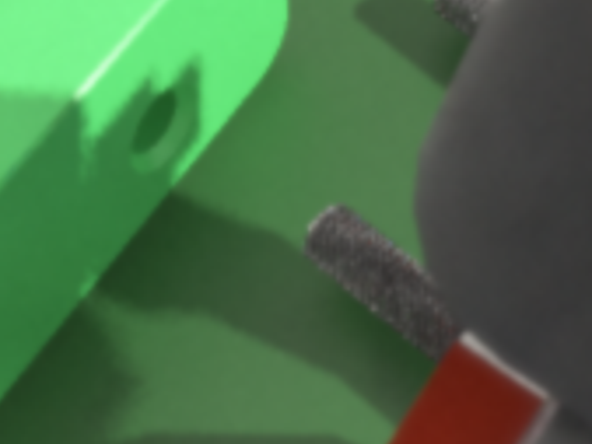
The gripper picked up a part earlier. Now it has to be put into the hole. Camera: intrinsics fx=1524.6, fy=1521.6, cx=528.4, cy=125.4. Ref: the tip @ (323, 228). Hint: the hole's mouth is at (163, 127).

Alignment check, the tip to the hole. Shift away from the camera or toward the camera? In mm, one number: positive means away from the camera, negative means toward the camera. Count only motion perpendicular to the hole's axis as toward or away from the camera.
-4.2
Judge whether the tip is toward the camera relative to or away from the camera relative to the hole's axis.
away
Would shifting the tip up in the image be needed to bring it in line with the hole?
yes
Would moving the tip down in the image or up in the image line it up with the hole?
up
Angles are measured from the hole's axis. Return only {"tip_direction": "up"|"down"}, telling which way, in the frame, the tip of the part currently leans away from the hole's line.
{"tip_direction": "up"}
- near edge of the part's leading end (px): (312, 221)
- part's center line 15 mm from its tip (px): (398, 289)
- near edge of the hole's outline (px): (148, 118)
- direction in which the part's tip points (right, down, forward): [-0.76, -0.56, 0.32]
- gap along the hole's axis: 28.0 mm
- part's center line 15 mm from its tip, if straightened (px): (410, 275)
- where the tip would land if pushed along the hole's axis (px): (168, 144)
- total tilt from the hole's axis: 10 degrees
